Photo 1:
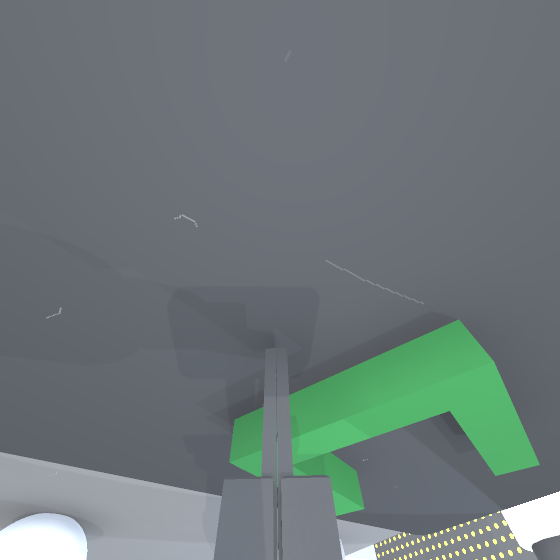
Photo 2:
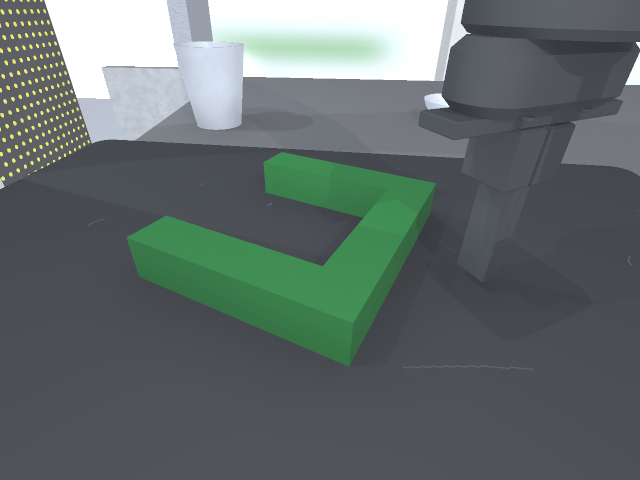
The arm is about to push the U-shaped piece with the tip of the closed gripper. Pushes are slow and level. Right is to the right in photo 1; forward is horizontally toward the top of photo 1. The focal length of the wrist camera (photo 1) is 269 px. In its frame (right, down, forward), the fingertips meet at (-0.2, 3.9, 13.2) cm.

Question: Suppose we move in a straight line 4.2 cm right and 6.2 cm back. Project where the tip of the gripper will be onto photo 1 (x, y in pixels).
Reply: (344, 423)

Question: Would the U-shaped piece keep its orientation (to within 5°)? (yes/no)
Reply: no
